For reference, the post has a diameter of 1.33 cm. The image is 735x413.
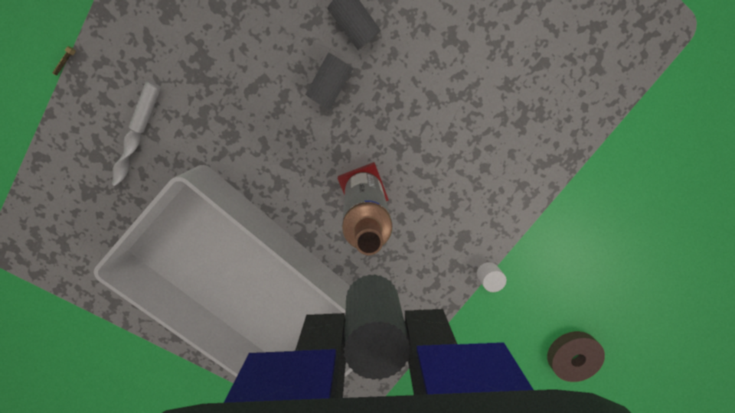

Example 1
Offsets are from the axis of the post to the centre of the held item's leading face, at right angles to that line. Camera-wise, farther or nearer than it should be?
Farther

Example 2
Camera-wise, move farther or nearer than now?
Nearer

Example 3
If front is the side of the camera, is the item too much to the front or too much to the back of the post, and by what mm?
Too much to the back, 3.5 mm.

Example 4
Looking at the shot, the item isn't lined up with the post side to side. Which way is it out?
Left

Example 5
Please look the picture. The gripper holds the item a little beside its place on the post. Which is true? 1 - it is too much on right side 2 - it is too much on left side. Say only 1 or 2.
2

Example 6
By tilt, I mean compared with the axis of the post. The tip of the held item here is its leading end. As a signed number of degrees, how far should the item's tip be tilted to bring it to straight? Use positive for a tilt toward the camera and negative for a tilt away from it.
+3°

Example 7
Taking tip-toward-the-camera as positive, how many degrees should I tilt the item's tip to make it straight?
3 degrees
